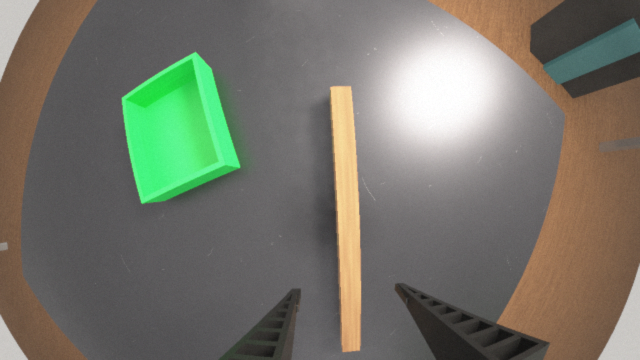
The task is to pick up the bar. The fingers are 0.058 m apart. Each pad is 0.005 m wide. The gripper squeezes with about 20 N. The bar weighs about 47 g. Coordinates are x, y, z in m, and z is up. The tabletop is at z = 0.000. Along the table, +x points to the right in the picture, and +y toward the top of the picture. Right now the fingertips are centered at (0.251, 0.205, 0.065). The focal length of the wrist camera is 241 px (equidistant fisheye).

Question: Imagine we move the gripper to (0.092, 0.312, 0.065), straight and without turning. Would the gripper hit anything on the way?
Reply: No
